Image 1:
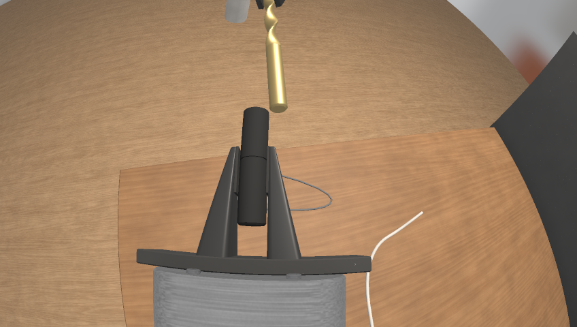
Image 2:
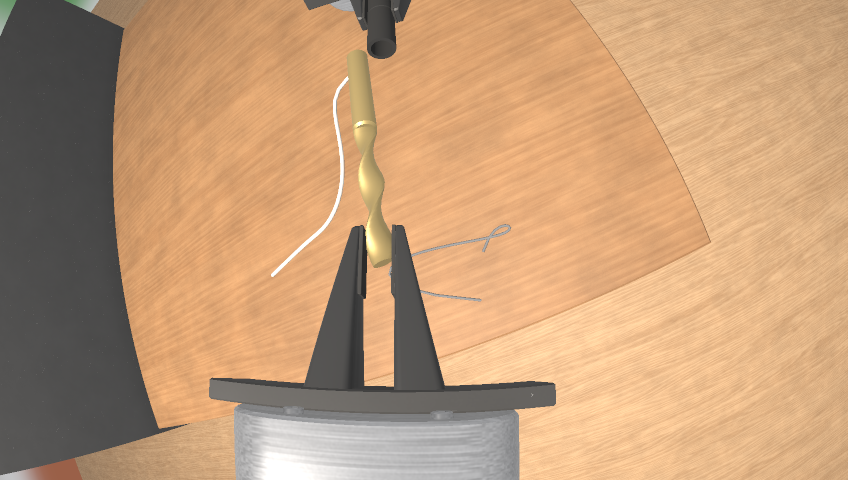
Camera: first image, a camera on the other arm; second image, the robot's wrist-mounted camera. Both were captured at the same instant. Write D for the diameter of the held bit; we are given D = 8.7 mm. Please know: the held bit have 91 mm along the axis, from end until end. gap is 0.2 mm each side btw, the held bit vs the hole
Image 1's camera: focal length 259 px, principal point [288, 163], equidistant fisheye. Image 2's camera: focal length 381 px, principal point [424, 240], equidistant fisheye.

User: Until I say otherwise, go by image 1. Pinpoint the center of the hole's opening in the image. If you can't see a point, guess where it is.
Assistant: [256, 113]

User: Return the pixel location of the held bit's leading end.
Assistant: [278, 109]

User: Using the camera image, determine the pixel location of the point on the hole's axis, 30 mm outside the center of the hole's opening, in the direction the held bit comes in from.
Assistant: [259, 64]

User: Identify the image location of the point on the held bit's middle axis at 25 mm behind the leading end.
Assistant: [275, 68]

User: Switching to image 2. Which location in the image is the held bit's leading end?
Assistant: [356, 56]

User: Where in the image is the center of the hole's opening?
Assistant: [381, 48]

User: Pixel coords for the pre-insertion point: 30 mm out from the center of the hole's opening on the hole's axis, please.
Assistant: [383, 100]

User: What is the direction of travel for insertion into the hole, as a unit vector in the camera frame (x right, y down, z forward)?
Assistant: [-0.08, -0.94, 0.34]

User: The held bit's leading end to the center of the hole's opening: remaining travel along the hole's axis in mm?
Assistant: 1.5 mm

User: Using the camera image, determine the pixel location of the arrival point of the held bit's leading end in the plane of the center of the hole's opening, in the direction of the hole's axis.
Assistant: [357, 53]

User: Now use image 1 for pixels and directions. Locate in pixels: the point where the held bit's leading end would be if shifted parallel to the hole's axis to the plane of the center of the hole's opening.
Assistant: [278, 112]

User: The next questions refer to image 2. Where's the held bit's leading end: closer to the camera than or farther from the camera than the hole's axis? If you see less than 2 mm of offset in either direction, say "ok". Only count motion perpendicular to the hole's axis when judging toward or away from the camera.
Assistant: Farther

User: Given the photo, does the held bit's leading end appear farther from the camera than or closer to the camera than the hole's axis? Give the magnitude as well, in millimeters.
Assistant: 2.7 mm farther

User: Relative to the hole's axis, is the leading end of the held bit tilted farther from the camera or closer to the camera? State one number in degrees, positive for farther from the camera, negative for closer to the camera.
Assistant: 1.3

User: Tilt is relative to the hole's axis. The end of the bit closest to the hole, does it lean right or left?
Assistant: It leans left.

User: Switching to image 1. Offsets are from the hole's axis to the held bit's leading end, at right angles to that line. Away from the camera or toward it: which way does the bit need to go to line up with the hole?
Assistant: away

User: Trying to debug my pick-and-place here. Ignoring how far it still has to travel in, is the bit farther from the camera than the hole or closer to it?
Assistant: Closer
